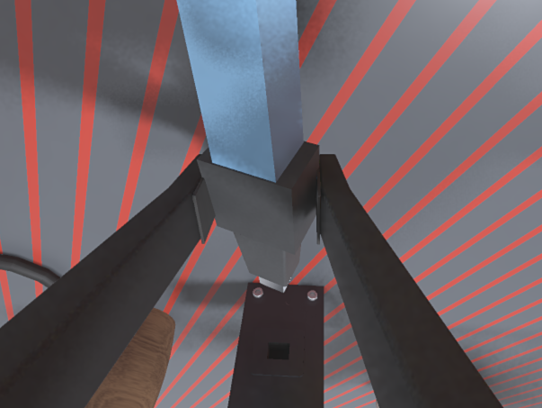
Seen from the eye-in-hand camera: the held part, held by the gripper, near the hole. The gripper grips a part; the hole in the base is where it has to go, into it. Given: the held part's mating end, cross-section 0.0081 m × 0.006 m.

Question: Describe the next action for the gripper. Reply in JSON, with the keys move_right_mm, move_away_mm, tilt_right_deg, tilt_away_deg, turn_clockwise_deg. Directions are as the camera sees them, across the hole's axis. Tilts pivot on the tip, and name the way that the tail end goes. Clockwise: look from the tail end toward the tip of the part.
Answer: {"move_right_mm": -0.4, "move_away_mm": -1.5, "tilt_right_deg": 3, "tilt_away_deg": 1, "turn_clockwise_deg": -22}

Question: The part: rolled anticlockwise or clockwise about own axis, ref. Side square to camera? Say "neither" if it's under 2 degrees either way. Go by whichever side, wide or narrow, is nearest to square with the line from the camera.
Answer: clockwise

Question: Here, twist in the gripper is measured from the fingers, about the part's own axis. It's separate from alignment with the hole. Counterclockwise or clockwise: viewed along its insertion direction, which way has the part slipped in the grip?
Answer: It has slipped clockwise in the grip.

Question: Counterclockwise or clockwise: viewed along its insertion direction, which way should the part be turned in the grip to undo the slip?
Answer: It should be turned counterclockwise in the grip.

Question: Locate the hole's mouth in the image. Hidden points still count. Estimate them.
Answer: (278, 350)

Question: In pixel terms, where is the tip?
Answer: (276, 282)

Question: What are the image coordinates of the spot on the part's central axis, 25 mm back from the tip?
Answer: (270, 235)

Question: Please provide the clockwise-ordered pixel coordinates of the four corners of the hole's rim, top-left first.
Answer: (268, 341), (289, 343), (288, 359), (266, 358)

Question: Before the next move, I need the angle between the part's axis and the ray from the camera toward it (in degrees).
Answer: 29

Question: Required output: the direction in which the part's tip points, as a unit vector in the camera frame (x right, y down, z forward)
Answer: [0.01, 0.68, 0.73]

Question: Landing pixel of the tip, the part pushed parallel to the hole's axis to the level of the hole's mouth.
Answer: (279, 347)
